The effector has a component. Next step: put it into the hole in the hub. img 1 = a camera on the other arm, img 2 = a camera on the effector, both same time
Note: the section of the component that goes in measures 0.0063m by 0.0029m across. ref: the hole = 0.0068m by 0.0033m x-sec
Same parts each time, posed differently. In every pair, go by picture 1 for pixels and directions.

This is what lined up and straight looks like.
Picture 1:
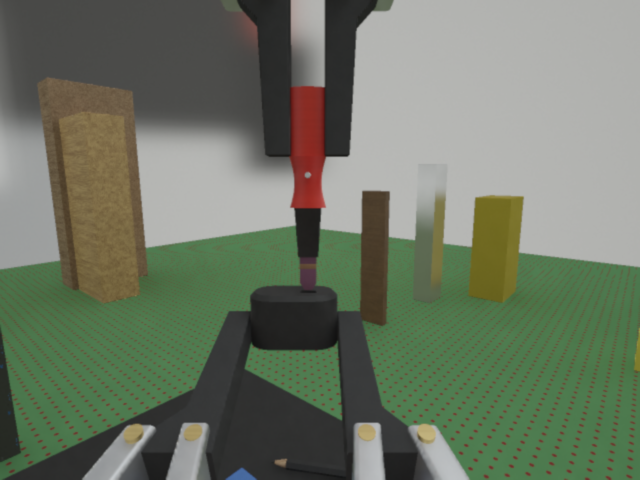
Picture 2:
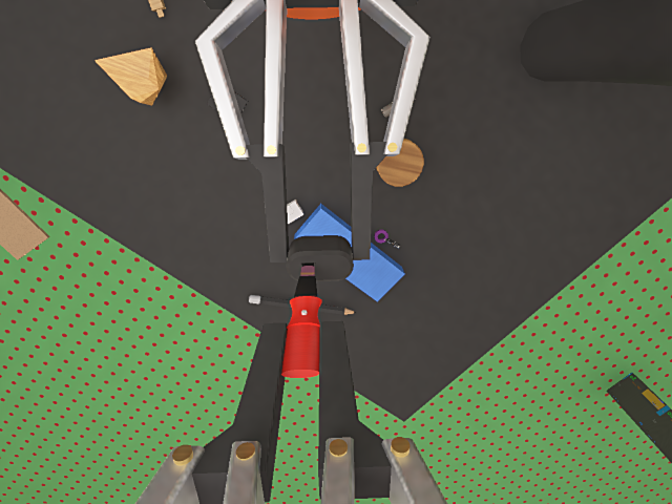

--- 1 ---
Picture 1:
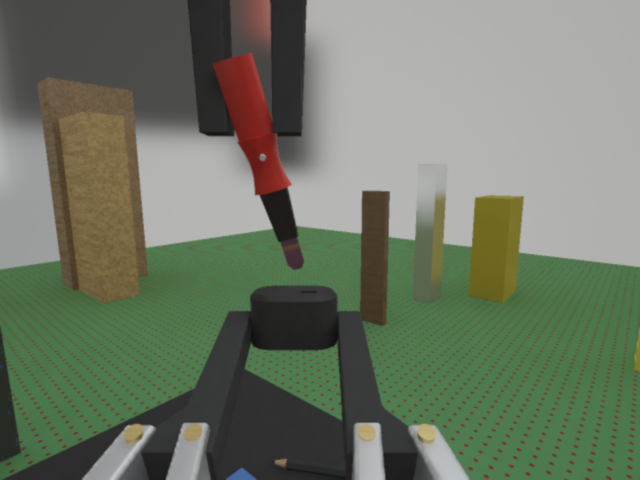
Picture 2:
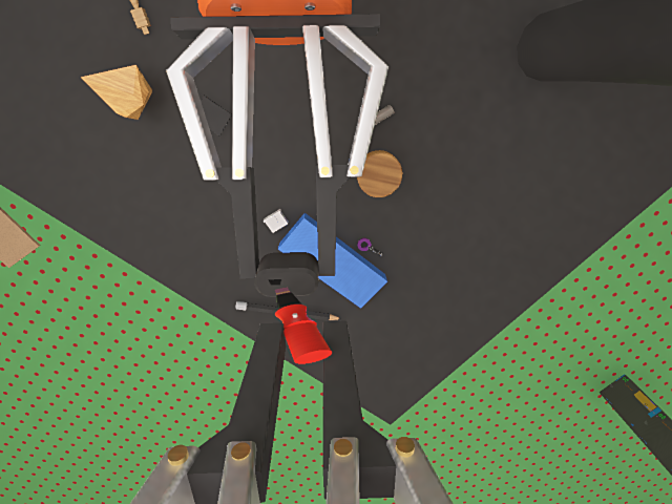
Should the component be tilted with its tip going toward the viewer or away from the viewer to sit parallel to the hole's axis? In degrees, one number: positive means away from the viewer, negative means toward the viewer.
-12.5
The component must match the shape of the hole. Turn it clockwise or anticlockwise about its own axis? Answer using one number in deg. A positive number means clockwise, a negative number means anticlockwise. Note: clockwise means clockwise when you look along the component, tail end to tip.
3.8

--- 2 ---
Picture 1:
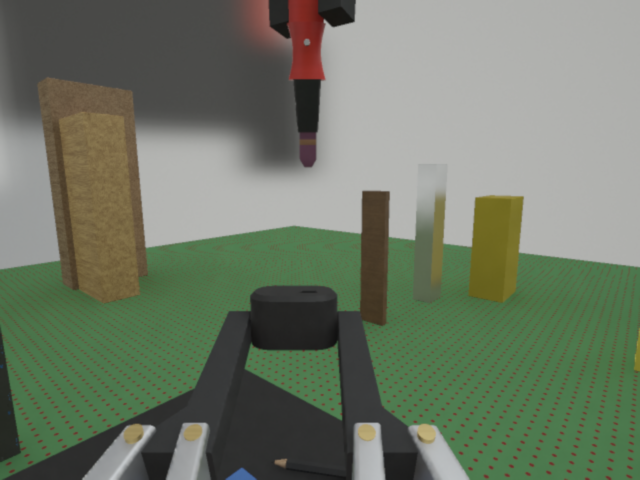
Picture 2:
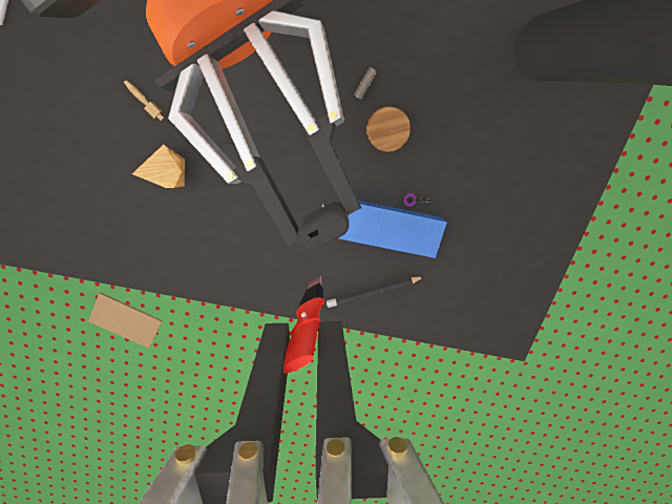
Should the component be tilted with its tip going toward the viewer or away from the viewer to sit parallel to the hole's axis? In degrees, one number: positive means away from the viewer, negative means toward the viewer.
-5.7
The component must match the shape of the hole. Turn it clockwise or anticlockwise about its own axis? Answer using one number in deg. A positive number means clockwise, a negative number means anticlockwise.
1.9

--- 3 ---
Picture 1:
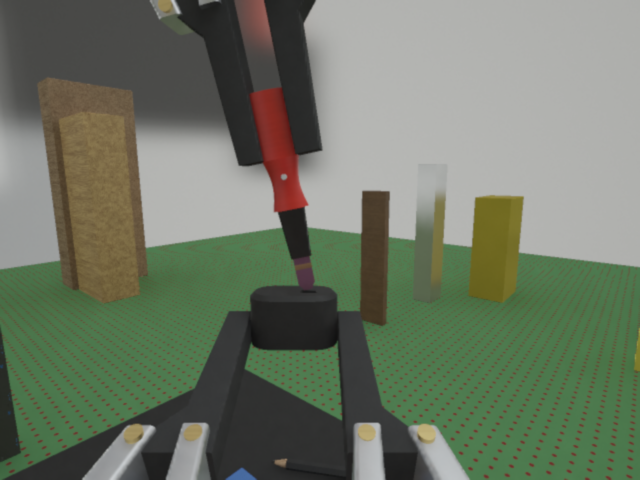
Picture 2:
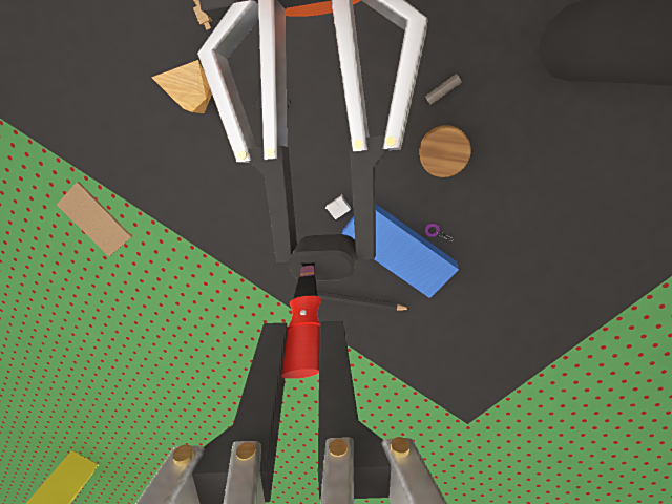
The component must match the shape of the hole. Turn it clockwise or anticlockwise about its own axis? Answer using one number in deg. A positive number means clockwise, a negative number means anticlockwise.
0.7

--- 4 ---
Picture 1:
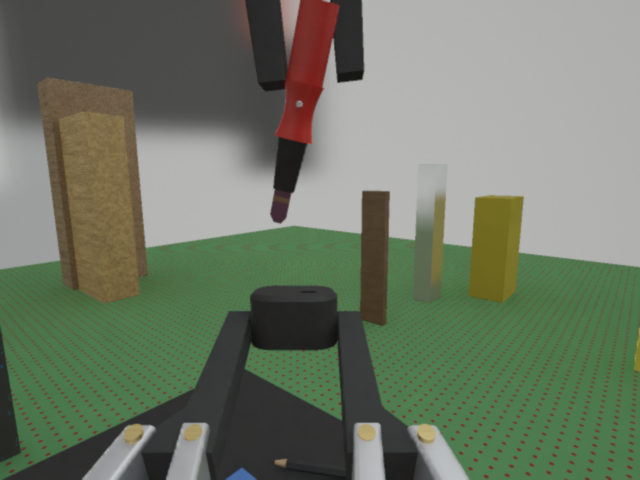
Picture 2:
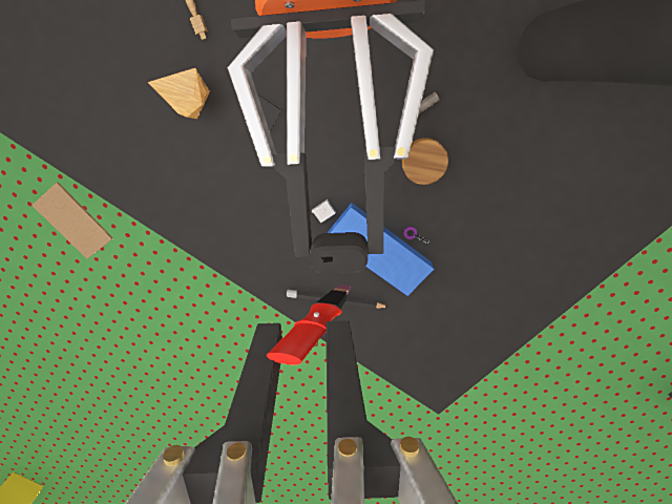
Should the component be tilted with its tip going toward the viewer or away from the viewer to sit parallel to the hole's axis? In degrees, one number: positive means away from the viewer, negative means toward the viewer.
-13.4
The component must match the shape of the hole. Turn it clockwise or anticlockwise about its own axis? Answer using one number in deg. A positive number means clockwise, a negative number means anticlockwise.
-3.4

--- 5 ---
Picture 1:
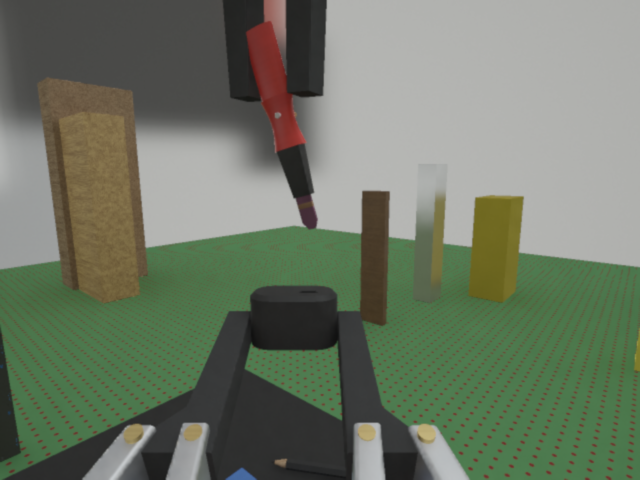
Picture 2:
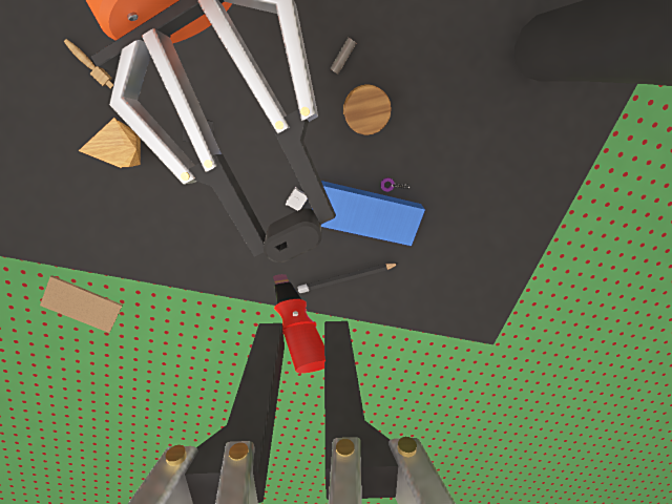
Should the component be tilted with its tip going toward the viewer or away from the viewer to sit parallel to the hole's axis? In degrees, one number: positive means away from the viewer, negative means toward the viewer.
-0.2
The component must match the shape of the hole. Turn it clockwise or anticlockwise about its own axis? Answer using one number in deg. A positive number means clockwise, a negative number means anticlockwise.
-25.6
